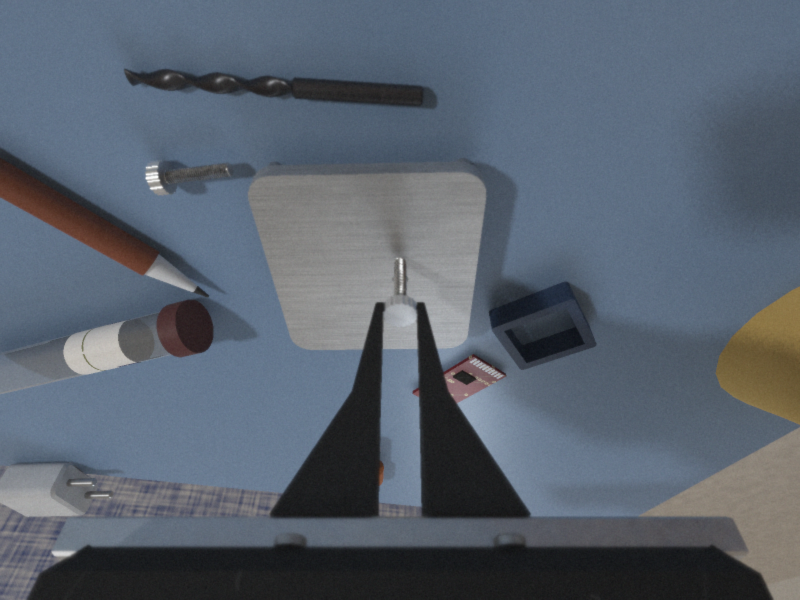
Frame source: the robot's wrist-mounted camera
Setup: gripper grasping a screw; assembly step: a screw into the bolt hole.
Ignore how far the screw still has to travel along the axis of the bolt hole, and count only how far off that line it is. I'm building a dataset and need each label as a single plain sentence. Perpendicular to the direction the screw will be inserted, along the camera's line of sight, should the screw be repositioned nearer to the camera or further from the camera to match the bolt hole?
It should be repositioned further from the camera.
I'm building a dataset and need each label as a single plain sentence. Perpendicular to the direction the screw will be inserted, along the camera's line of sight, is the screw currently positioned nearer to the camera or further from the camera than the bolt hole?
It is positioned nearer to the camera.
